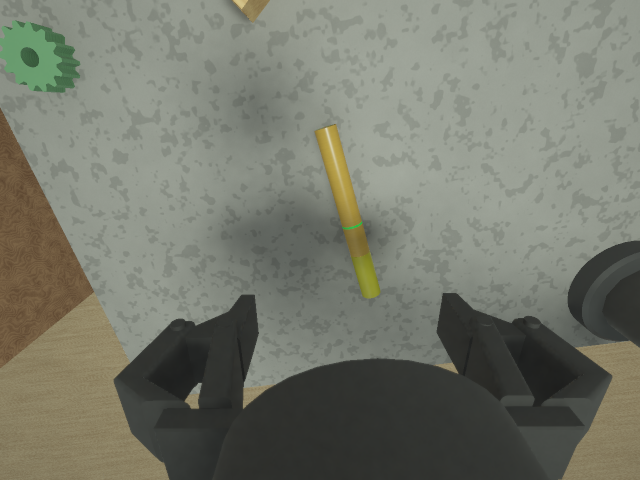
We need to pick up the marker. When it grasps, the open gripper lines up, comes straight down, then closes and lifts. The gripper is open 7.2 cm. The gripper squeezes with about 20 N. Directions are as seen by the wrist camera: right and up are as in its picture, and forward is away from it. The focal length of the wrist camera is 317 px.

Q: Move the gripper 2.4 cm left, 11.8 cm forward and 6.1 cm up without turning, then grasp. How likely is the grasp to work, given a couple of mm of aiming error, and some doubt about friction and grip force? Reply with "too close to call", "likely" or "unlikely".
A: unlikely

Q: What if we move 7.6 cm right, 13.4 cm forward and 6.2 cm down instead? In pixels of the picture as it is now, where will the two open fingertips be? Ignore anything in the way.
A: (382, 351) and (471, 351)

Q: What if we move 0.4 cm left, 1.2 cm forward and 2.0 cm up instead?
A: (253, 261) and (419, 260)

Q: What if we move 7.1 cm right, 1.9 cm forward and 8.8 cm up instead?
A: (420, 112) and (578, 110)

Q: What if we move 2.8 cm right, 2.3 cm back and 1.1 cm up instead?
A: (330, 297) and (553, 295)

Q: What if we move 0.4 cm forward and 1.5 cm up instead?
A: (259, 276) and (435, 274)

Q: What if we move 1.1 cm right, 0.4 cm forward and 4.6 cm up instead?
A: (285, 200) and (463, 198)

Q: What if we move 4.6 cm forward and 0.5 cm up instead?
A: (273, 286) and (407, 285)
